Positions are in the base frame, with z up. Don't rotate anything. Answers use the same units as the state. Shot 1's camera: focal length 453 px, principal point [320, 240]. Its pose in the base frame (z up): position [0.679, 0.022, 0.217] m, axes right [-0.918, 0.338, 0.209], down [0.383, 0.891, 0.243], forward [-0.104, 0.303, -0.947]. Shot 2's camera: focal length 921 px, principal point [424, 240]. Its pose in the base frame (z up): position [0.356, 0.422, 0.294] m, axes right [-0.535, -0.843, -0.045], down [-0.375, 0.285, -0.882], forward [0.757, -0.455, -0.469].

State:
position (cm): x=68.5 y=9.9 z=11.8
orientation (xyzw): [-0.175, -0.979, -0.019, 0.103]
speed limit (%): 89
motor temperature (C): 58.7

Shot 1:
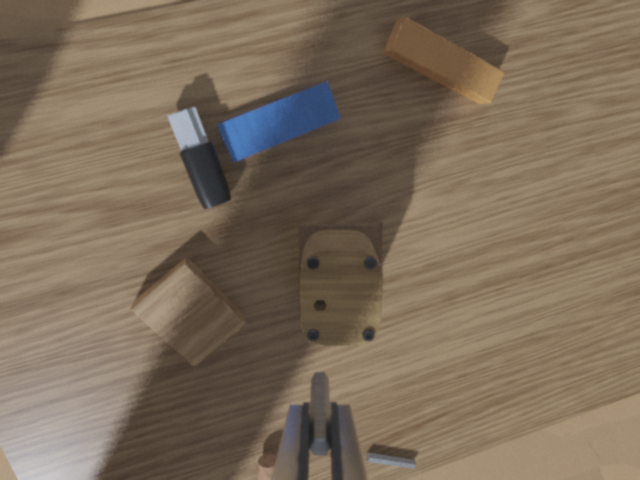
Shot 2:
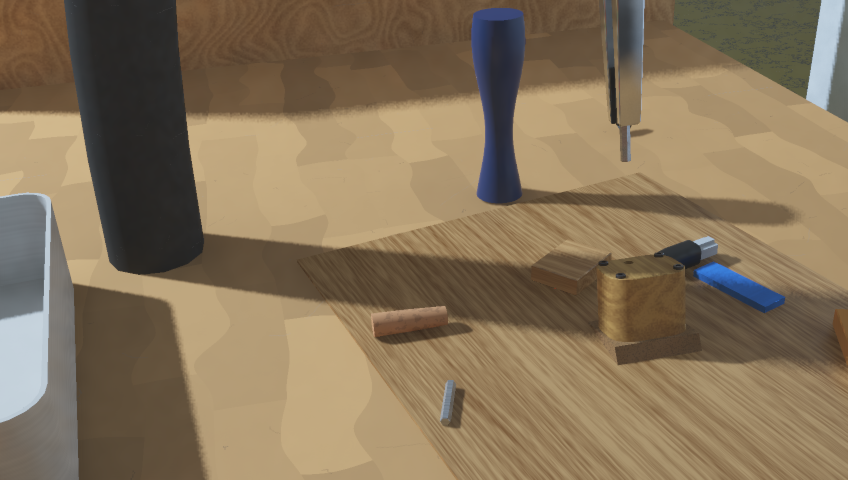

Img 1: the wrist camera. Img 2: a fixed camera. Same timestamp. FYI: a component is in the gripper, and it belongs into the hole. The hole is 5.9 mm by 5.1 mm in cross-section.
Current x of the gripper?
68.5 cm
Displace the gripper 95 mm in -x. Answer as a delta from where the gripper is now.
x=-9.5 y=0.0 z=0.0
